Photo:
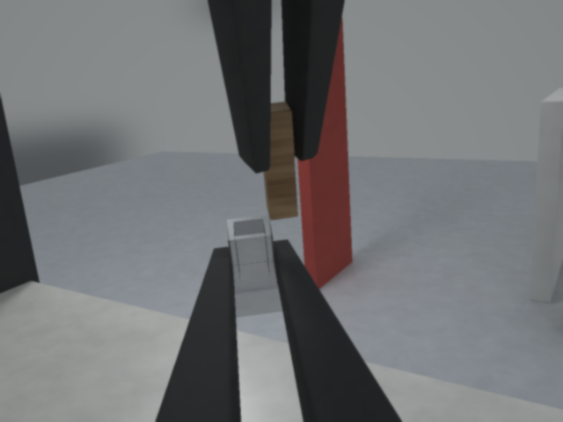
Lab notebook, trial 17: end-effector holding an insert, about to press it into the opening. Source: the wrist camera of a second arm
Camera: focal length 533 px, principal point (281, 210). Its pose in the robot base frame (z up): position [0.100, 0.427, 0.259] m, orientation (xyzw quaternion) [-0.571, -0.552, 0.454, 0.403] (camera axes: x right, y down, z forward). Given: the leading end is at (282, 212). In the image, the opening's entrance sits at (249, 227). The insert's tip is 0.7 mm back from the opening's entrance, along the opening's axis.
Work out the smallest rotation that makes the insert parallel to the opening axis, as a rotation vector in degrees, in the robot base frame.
[0, -2, 0]
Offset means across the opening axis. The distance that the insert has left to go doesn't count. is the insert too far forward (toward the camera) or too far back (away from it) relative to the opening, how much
too far back, 5.3 mm
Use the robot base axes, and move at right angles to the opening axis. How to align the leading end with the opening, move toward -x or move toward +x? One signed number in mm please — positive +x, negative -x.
+5.9
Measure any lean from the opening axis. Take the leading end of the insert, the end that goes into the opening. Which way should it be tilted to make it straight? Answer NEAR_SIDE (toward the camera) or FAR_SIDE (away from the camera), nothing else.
NEAR_SIDE
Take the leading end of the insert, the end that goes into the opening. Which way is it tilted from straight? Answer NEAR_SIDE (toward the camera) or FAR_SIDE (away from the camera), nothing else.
FAR_SIDE
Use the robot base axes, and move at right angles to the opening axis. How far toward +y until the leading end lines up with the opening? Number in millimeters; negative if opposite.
-9.0
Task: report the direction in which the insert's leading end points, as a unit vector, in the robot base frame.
[-0.24, -0.01, -0.97]
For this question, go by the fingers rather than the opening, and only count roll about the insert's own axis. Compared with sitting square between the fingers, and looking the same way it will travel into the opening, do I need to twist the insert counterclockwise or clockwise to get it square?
counterclockwise
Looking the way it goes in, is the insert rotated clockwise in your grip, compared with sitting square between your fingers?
Yes
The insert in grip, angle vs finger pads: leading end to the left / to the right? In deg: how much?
right, 0.7°
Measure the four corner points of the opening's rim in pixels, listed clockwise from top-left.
(233, 221), (263, 218), (265, 232), (234, 236)
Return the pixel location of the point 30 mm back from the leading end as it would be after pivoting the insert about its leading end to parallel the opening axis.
(273, 107)
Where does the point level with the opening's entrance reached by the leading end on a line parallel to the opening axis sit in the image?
(282, 214)
